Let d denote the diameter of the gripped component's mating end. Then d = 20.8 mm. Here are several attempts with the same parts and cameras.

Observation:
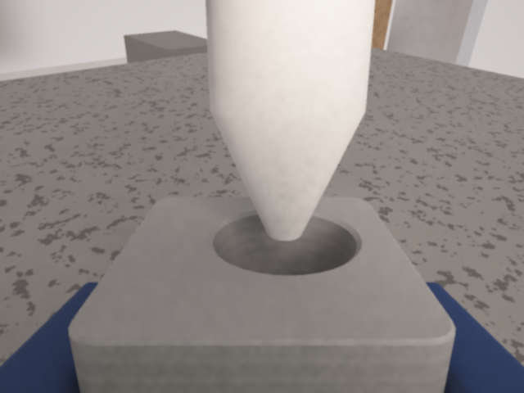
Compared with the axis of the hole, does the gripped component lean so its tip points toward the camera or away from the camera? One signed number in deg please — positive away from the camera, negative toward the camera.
0

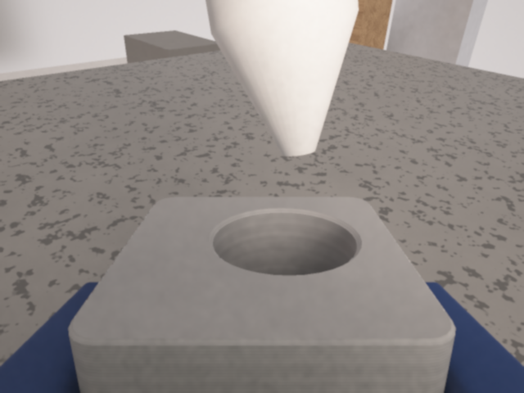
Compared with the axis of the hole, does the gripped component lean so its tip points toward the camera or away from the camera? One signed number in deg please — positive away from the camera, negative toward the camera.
-2
